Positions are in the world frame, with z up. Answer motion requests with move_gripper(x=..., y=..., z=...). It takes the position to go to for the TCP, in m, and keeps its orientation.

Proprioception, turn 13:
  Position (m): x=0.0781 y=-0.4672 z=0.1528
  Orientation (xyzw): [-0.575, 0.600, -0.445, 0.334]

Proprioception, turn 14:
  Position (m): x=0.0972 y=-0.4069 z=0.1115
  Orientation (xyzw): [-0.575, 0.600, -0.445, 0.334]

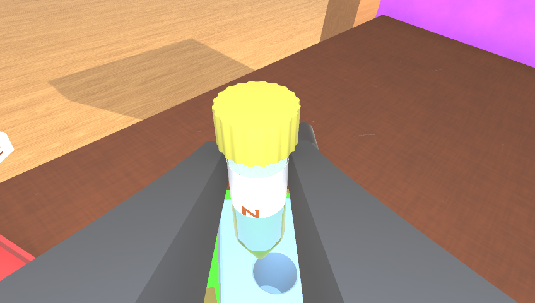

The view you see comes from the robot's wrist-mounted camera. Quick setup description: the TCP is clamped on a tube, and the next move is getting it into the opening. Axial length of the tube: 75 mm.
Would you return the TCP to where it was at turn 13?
move_gripper(x=0.0781, y=-0.4672, z=0.1528)
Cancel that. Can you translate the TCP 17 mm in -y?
move_gripper(x=0.0972, y=-0.4239, z=0.1115)
